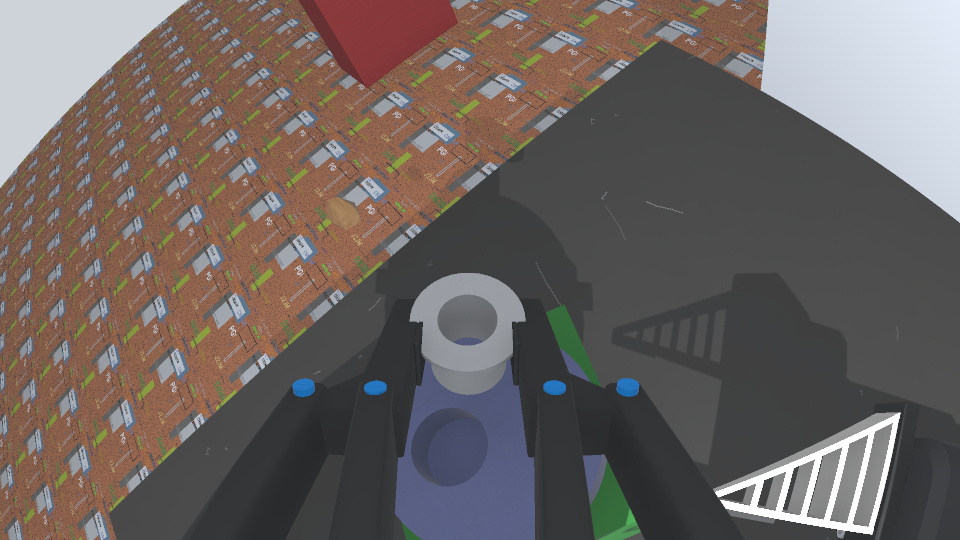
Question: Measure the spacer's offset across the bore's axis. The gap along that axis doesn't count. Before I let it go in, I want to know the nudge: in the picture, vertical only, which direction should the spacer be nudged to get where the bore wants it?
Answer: Down
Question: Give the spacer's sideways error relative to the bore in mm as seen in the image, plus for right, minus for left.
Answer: +11.4 mm
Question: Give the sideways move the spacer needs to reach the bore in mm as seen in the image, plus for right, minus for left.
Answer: -11.4 mm
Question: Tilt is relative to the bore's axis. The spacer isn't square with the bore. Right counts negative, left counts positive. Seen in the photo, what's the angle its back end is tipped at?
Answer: -17°
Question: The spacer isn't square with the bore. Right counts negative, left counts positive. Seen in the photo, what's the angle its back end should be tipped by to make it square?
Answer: 17°
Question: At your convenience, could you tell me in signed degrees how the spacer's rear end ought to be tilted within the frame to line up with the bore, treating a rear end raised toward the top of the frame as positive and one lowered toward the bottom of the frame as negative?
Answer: -6°
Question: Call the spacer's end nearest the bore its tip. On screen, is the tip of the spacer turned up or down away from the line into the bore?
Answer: down
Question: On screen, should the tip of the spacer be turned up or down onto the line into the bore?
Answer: up
